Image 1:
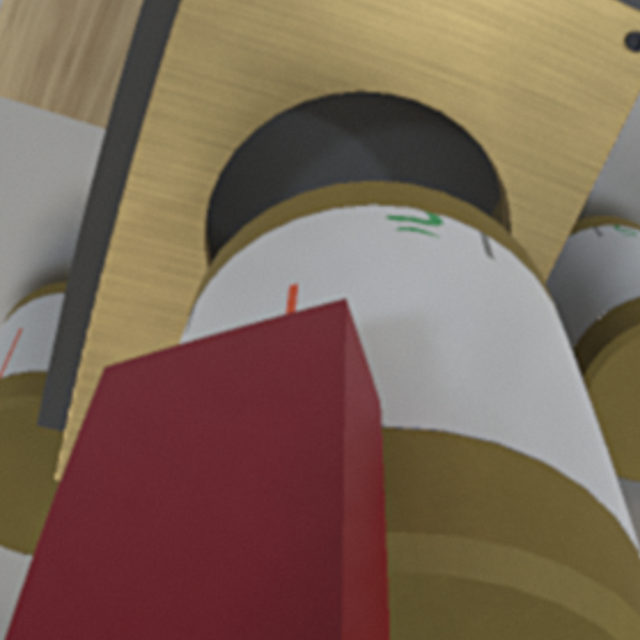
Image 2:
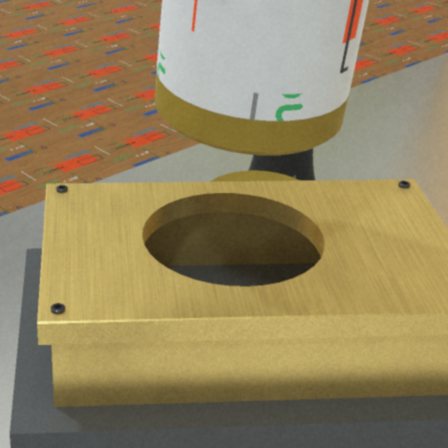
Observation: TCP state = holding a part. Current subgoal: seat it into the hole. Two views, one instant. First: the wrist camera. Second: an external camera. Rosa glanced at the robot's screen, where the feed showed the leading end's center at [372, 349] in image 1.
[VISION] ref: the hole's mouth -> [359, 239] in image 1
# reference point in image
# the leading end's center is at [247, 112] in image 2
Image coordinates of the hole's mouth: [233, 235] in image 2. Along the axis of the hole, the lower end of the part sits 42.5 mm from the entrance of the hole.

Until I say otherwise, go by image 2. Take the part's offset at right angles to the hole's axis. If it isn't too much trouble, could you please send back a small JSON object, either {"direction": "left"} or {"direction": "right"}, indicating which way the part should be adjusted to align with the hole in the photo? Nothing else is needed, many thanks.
{"direction": "left"}
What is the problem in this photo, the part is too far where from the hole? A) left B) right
B
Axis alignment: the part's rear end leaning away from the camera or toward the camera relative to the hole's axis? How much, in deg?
Toward, 3.1 deg
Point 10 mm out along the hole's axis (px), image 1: [363, 260]
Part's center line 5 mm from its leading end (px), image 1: [373, 366]
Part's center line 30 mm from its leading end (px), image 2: [261, 13]
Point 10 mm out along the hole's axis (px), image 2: [235, 208]
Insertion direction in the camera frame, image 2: [-0.02, 0.86, 0.51]
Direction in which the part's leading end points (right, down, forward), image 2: [-0.08, 0.83, 0.55]
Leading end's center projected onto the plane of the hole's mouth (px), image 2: [237, 237]
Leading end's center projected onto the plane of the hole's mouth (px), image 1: [351, 243]
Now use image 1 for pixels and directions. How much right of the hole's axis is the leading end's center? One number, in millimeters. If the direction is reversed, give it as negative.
-2
